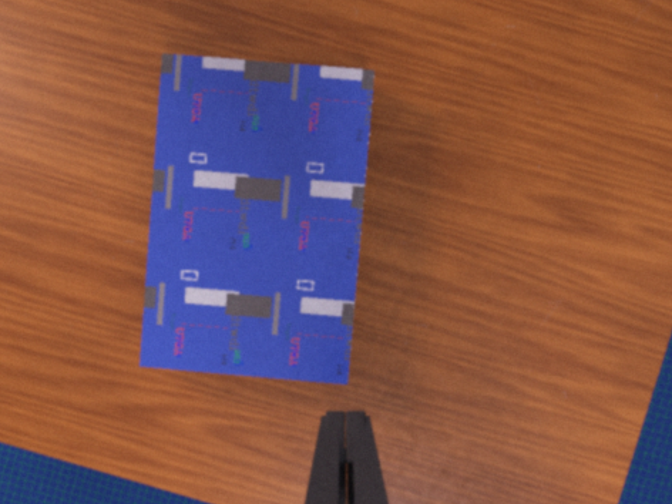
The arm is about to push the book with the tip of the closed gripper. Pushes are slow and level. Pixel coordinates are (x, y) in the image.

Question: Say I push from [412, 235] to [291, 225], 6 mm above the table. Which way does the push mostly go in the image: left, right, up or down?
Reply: left

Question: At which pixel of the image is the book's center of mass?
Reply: [258, 223]

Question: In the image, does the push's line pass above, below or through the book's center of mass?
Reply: Through it

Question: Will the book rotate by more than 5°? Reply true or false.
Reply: false
